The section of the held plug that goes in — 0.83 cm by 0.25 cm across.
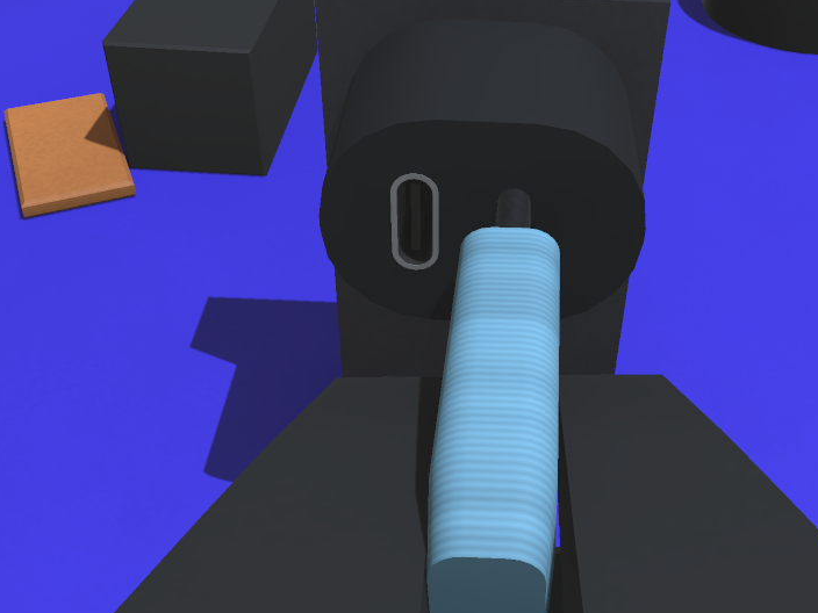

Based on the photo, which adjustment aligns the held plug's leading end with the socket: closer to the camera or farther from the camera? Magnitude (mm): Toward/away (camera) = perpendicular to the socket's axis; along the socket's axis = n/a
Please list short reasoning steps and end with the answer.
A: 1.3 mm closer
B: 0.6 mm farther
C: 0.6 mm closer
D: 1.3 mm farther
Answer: Tip at (514, 229), socket at (415, 223)
Gap along the axis ≈ 1.7 mm
Pushed straight in, it lands at (514, 217)
Its miss has a component of 13.4 px closer to the camera
Scale that way ≈ 9.98 px/mm
Offset = 13.4 / 9.98 = 1.3 mm
Answer: D
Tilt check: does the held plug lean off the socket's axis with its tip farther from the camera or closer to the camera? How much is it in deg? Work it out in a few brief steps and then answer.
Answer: If it were straight, the held plug would be seen about 37° from end-on
It's seen about 37° from end-on
Its tail end leans 37 - 37 = 0°
Answer: 0°
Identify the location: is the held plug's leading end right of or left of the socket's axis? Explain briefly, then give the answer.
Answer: Tip at (514, 229), socket at (415, 223)
Gap along the axis ≈ 1.7 mm
Pushed straight in, it lands at (514, 217)
Its miss has a component of 98.7 px right
Scale that way ≈ 12.38 px/mm
Offset = 98.7 / 12.38 = 8.0 mm
Answer: Right
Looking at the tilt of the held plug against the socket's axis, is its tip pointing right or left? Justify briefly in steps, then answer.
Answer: Tip at (514, 229)
30 mm back along its center line: (491, 550)
If it were straight, that would be at (512, 550)
The difference has a component of 20.0 px left
At about 17.88 px/mm, that's 20.0 / 17.88 = 1.1 mm
Its tail end leans asin(1.1 / 30) = 2° that way, so its tip points right
Answer: Right
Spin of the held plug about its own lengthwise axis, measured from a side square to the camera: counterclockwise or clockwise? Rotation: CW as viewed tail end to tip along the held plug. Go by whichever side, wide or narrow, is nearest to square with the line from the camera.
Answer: Counterclockwise
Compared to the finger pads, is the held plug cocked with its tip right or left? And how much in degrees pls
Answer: Right, 4°
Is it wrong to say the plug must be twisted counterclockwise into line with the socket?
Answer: Yes
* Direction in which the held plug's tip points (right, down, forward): [0.05, -0.60, 0.80]
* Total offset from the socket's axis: 8.1 mm
